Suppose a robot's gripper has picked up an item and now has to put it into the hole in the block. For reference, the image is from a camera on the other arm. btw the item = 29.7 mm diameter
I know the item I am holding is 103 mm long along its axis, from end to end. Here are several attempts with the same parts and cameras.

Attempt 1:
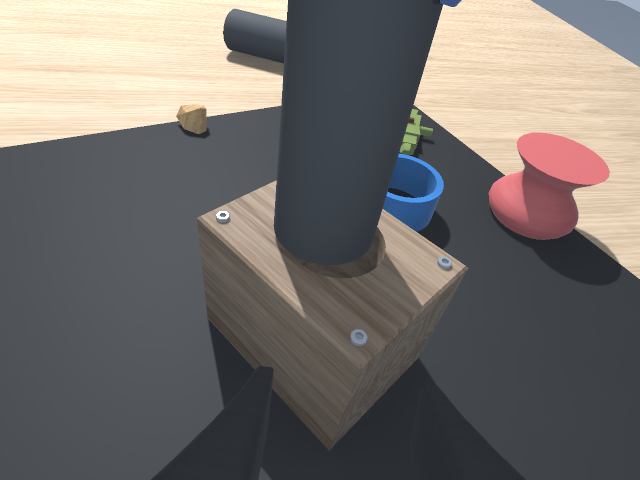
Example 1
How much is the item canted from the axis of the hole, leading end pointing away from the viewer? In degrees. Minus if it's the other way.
0
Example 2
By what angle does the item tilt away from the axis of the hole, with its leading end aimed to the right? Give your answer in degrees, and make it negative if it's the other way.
0

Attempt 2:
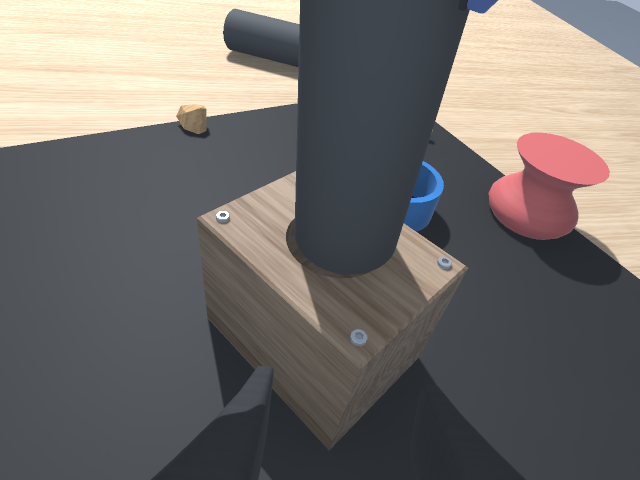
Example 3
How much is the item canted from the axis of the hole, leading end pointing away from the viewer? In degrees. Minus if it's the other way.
5
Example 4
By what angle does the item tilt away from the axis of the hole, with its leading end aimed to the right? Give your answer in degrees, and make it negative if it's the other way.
3

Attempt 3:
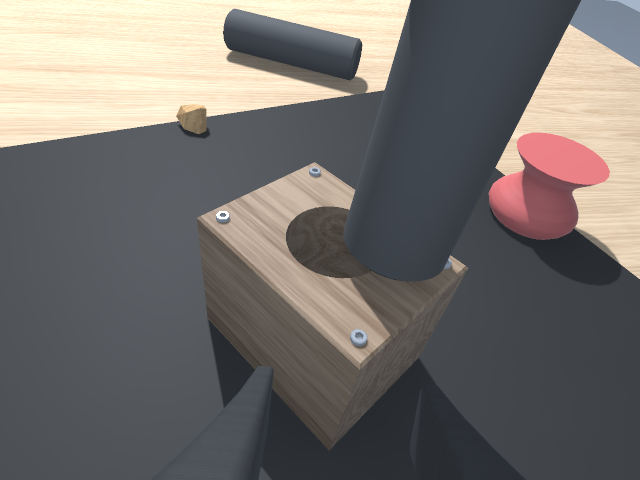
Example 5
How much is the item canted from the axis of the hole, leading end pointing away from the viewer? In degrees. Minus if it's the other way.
-7
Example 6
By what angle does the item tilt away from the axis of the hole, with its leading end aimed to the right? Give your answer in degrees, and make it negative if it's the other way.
-2

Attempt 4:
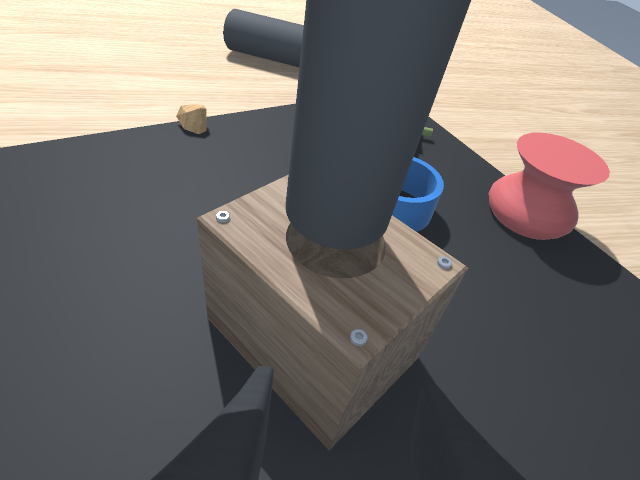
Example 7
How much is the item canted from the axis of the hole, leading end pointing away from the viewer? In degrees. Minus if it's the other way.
3
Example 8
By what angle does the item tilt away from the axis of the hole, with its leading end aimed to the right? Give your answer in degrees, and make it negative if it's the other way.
-1

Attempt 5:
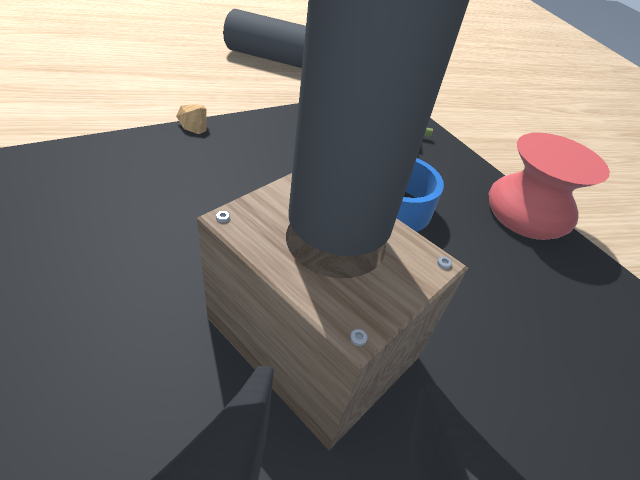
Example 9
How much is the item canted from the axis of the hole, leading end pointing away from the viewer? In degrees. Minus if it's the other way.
0
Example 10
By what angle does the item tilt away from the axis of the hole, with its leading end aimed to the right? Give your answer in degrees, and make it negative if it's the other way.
0

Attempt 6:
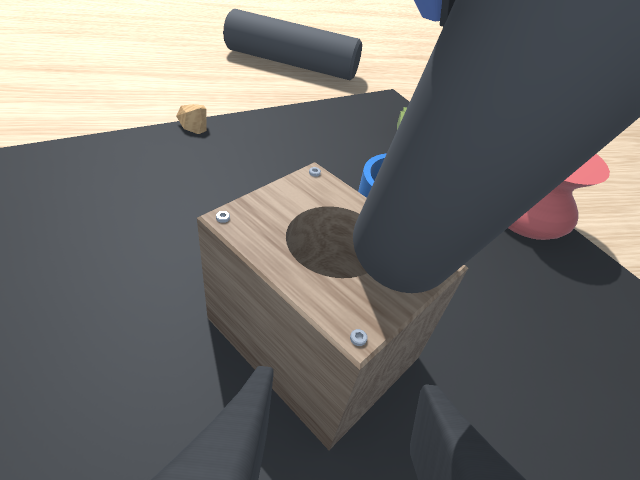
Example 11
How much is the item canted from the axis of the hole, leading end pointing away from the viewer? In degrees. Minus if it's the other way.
20
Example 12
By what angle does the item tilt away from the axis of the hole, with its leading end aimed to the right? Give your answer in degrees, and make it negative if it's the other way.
-6
